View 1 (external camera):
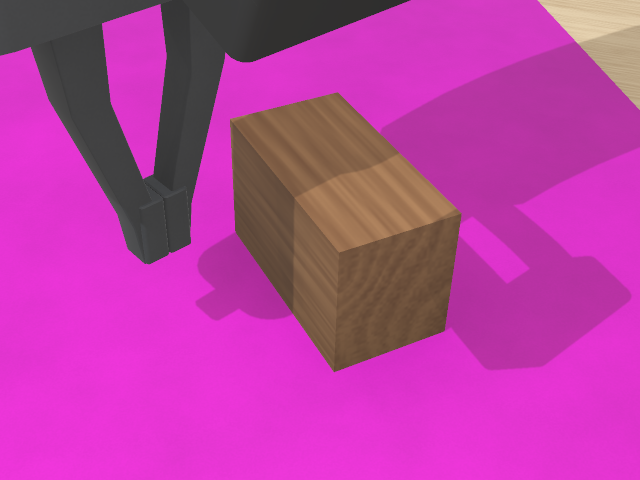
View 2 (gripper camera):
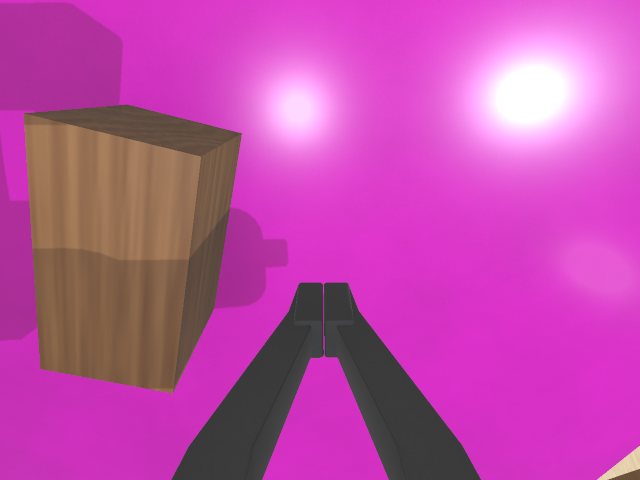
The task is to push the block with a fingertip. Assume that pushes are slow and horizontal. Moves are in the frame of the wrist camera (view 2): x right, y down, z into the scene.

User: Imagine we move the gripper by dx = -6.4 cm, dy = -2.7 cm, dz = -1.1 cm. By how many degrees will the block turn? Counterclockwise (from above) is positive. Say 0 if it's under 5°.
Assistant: 35
